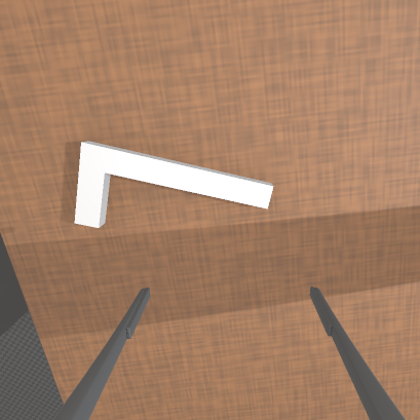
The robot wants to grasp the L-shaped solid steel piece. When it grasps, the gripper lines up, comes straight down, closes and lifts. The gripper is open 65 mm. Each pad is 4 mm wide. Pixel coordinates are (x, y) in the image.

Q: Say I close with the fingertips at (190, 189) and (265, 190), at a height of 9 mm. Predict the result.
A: A finger hits the L-shaped solid steel piece on the way in.
